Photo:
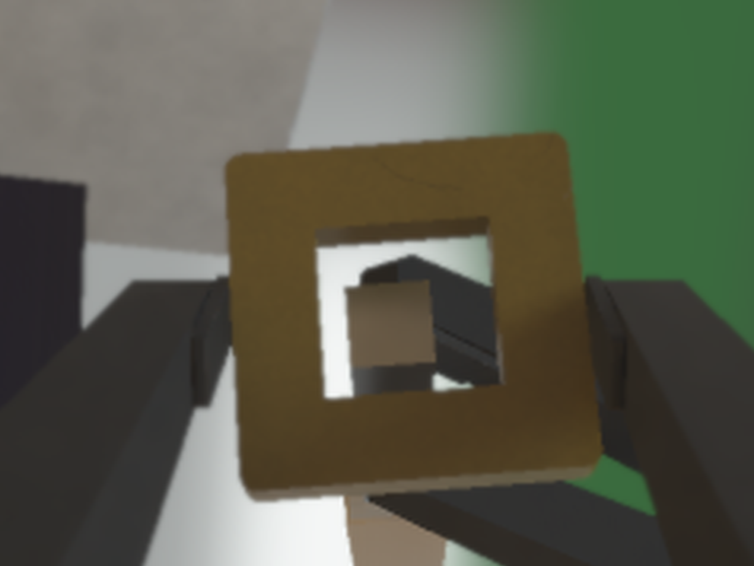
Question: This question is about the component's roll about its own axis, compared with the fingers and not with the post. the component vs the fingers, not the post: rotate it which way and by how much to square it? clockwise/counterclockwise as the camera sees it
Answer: clockwise, 4°
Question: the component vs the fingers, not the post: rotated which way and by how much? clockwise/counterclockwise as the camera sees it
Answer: counterclockwise, 4°
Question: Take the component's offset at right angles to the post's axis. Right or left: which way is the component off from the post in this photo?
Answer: It's off to the right.
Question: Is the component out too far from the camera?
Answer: No
